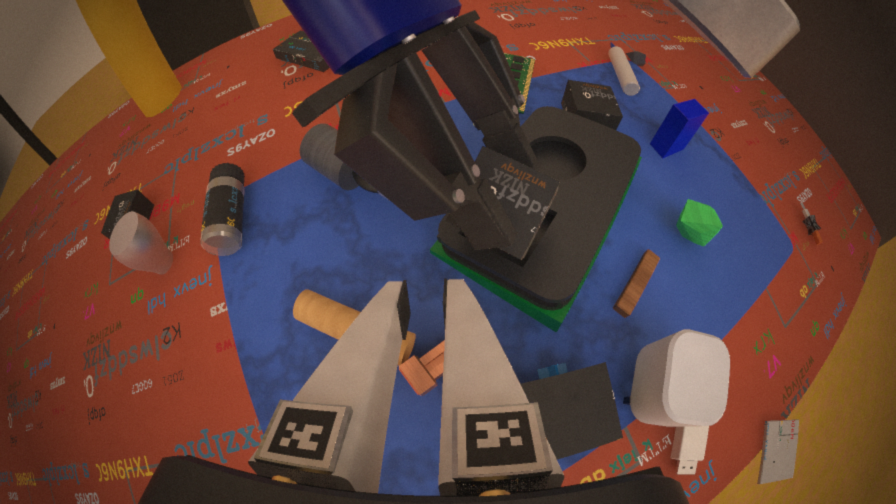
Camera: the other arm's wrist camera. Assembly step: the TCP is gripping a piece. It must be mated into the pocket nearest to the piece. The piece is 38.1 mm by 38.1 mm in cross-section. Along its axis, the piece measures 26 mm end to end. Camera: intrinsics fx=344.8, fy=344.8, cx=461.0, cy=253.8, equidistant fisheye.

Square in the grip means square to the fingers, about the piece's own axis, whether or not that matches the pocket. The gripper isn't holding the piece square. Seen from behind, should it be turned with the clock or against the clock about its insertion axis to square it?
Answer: It should be turned against the clock.
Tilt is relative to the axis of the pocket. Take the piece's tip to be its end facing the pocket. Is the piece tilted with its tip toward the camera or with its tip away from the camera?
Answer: It's tilted 32° with its tip away from the camera.
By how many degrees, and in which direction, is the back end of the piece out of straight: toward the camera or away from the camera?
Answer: 32°, toward the camera
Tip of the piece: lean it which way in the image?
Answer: Left
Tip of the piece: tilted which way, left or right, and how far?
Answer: 6° to the right
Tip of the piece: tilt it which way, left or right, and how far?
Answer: 6° to the left
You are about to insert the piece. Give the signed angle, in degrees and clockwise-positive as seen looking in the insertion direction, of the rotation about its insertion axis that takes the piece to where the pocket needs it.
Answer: +2°
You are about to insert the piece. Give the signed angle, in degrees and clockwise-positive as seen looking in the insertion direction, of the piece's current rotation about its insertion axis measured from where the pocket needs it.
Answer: -2°
